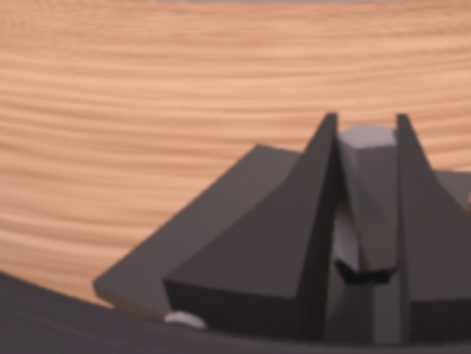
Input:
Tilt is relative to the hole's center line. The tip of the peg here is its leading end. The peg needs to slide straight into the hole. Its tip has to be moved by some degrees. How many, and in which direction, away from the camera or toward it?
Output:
5 degrees, away from the camera.
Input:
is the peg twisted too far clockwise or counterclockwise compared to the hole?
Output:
counterclockwise
